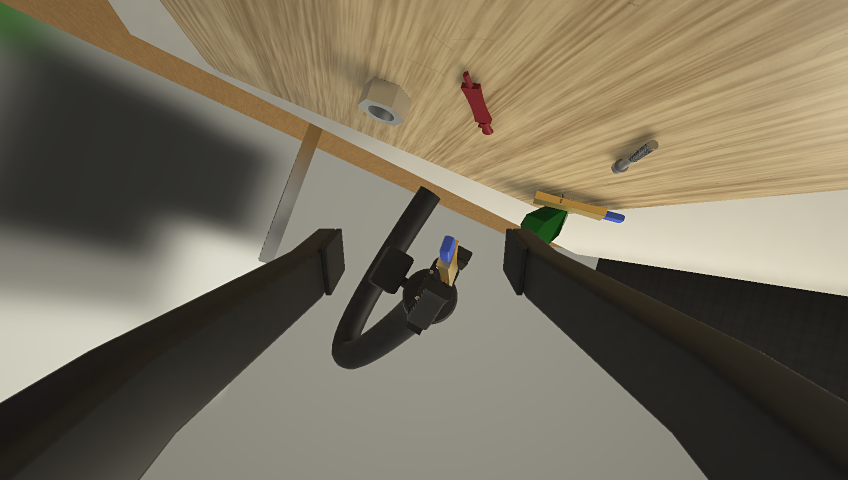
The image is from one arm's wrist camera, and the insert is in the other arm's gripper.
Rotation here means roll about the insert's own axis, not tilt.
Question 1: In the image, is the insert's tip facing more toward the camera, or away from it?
Toward
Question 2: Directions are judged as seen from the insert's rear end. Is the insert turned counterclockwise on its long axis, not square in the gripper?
No
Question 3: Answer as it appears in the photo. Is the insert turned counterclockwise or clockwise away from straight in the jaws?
Counterclockwise
